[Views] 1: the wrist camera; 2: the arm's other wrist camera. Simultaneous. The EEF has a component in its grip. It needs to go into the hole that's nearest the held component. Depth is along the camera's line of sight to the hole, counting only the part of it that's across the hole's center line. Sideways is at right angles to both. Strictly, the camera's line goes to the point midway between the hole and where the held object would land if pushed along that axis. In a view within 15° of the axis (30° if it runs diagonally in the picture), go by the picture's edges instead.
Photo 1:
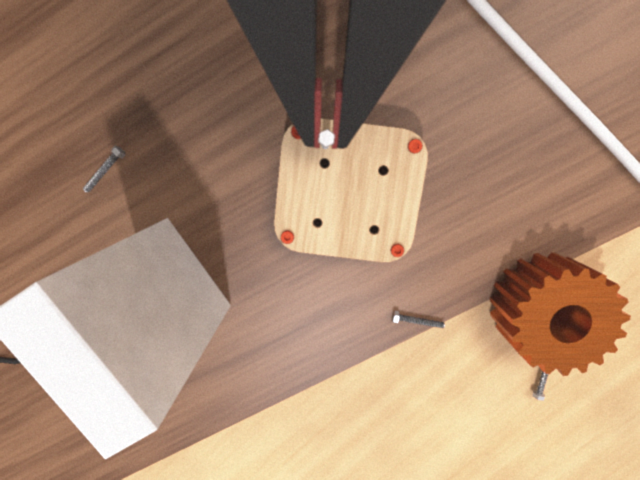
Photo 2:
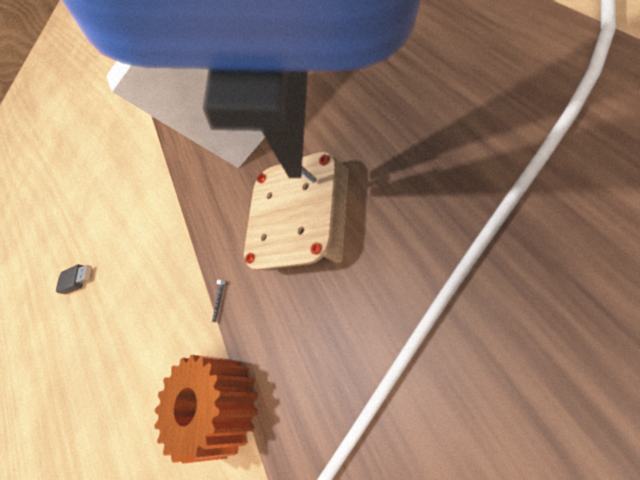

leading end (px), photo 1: [325, 145]
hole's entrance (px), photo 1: [324, 163]
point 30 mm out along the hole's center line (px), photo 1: [323, 169]
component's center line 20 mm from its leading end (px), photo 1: [326, 138]
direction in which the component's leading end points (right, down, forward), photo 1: [0.00, -0.13, 0.99]
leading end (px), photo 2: [314, 180]
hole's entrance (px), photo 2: [305, 186]
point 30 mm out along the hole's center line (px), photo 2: [260, 156]
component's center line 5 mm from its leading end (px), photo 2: [308, 175]
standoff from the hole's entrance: 2 mm
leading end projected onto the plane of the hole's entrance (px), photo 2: [317, 182]
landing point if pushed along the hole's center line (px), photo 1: [325, 145]
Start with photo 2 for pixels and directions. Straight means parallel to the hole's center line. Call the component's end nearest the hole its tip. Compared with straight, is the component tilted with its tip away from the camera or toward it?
It's tilted with its tip away from the camera.
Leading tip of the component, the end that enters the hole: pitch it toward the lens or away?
Toward the lens
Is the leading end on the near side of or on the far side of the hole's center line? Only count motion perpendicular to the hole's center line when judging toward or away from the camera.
near side
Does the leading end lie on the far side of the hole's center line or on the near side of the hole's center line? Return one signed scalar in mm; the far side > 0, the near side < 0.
-5
